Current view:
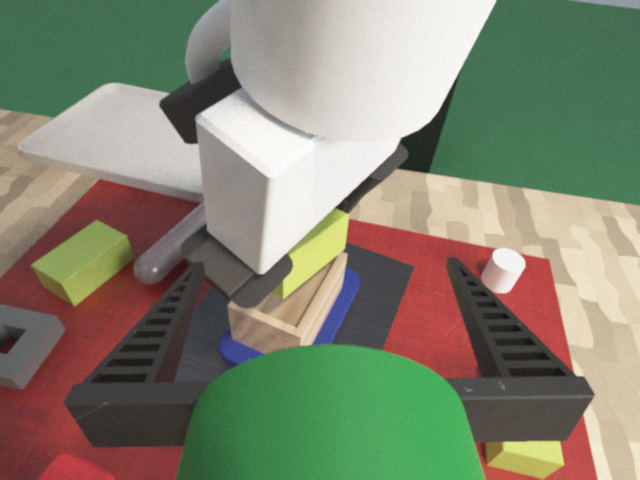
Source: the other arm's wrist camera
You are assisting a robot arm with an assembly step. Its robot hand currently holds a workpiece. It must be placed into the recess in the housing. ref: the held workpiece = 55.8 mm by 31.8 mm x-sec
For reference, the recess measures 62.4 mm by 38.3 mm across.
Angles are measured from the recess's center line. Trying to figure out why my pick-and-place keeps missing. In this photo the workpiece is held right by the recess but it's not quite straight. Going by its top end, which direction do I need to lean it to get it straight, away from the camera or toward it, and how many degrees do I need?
Toward the camera, 8°
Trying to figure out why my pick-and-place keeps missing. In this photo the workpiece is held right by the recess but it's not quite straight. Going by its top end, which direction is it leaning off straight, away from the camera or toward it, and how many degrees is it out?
Away from the camera, 8°
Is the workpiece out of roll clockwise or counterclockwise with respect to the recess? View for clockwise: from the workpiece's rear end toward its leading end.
clockwise
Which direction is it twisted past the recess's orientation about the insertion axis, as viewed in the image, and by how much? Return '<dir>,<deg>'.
clockwise,14
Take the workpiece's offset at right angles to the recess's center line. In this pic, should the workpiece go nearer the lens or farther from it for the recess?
Farther
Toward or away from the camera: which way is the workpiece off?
Toward the camera
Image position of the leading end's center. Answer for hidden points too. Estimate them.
[294, 260]
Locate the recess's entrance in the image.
[291, 278]
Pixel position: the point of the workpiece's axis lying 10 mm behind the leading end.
[295, 247]
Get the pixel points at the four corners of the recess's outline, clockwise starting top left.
[286, 237], [338, 256], [296, 327], [238, 302]
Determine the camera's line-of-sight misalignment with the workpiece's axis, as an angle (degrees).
49 degrees
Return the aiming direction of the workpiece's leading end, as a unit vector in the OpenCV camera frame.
[-0.06, 0.79, 0.61]
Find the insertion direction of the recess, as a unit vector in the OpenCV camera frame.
[-0.07, 0.70, 0.71]
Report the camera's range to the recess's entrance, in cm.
26.7 cm
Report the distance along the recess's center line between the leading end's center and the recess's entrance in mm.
23.2 mm
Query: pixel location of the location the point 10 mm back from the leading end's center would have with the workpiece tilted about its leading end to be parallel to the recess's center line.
[295, 248]
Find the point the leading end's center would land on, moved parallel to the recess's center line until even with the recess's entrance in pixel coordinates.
[293, 285]
